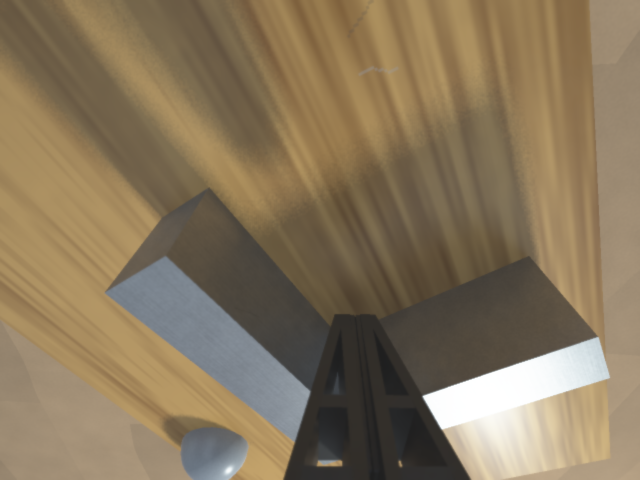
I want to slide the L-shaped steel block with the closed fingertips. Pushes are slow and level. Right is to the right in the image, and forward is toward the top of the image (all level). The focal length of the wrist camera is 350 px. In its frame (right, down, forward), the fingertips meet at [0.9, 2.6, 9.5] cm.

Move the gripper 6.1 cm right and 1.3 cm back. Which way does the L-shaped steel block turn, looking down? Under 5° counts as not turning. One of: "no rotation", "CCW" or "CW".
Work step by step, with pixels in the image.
The push goes from [352, 335] to [559, 366].
In the image, it goes mostly right.
The center of mass is at [351, 345]. Projected to the push's height, it's at [354, 378].
The push's line passes above the center of mass.
Pushing right, above the center of mass, turns it clockwise.
Answer: CW

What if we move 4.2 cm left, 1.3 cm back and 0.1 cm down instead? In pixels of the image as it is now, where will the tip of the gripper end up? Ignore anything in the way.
[209, 364]

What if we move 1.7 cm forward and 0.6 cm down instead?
[354, 273]

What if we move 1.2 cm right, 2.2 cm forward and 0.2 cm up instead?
[410, 274]

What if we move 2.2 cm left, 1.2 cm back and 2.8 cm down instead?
[283, 297]

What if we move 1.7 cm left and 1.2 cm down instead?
[294, 303]

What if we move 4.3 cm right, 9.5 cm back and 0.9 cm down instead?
[438, 467]
